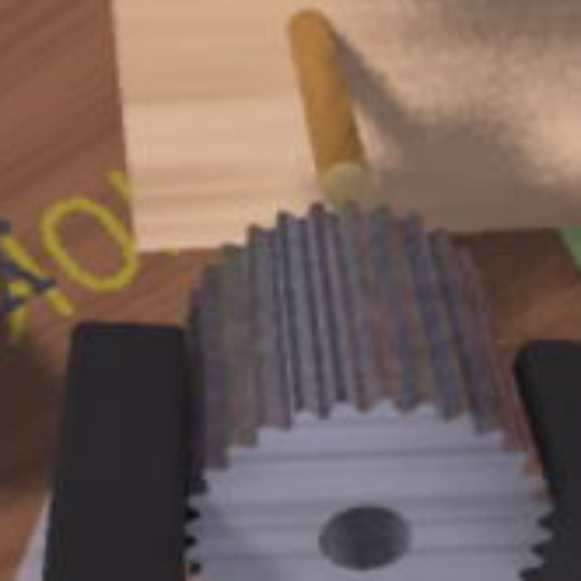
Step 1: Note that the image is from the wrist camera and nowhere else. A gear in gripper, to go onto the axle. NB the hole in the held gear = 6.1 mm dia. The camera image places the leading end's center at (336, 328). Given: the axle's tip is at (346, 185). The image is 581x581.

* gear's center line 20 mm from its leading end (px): (361, 513)
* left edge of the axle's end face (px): (320, 191)
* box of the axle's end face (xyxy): [320, 161, 372, 208]
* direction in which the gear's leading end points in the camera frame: [0.01, -0.59, 0.81]
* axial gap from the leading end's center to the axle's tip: 35.4 mm
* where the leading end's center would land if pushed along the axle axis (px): (298, 132)
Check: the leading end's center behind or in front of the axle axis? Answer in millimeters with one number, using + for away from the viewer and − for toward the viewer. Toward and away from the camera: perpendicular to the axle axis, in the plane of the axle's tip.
-7.3
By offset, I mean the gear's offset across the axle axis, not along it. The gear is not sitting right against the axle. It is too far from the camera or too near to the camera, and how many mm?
Too near to the camera, by 7.3 mm.
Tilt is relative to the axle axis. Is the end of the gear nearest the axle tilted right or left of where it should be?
right
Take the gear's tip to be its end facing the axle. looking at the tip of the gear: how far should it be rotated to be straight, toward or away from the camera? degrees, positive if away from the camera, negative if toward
+3.4°
